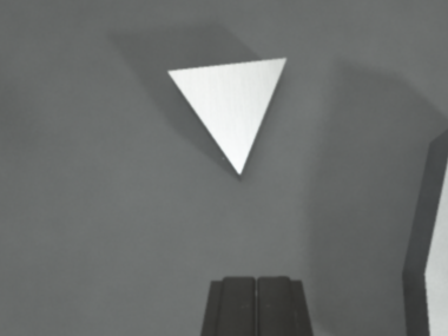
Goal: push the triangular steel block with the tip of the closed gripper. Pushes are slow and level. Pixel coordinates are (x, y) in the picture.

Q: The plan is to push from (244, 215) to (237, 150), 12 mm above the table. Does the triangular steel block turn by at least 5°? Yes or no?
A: No
